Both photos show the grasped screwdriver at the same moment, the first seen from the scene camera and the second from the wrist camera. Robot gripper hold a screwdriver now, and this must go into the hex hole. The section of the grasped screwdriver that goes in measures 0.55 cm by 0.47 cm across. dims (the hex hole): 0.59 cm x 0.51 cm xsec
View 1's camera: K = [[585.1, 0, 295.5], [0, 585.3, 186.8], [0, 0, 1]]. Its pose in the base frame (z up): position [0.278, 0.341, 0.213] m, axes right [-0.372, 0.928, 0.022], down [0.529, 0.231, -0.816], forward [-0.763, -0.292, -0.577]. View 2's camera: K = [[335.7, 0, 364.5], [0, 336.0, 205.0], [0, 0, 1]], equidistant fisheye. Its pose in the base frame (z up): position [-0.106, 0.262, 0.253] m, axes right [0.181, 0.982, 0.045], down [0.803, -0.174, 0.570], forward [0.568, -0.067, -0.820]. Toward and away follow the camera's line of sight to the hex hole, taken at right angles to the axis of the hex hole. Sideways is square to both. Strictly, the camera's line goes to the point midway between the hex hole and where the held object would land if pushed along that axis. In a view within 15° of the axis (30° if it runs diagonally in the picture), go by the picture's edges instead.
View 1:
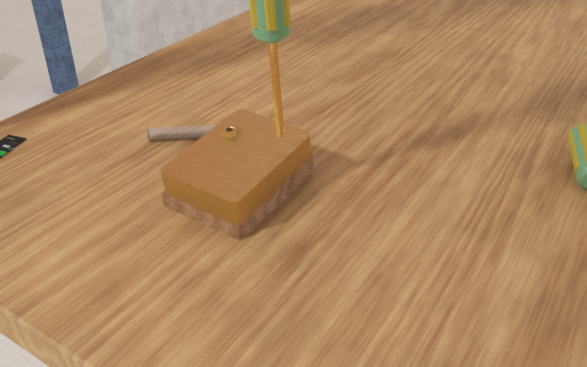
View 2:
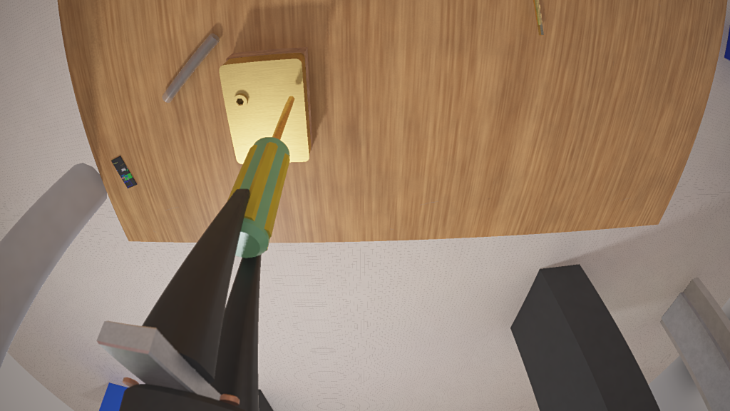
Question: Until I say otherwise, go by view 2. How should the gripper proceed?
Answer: Move the screwdriver 34.3 mm left and 27.0 mm farther from the camera. Then guide it straight in.
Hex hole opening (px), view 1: [229, 129]
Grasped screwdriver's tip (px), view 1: [280, 136]
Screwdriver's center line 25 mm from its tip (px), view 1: [278, 105]
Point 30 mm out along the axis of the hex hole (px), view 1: [225, 93]
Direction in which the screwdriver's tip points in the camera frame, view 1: [0.05, 0.76, 0.65]
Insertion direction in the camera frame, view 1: [0.03, 0.77, 0.64]
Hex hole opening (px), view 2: [239, 101]
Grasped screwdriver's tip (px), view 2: [291, 98]
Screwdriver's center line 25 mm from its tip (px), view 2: [285, 113]
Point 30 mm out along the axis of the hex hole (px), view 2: [228, 118]
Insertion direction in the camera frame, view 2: [-0.04, -0.64, 0.77]
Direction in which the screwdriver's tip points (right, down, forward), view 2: [-0.03, -0.66, 0.75]
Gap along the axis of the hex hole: 7.2 mm
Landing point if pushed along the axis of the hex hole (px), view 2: [292, 95]
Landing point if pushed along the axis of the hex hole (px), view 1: [281, 145]
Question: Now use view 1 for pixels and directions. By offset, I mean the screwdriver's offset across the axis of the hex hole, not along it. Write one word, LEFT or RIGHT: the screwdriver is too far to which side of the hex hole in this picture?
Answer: RIGHT
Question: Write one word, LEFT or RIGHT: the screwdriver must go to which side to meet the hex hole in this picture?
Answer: LEFT
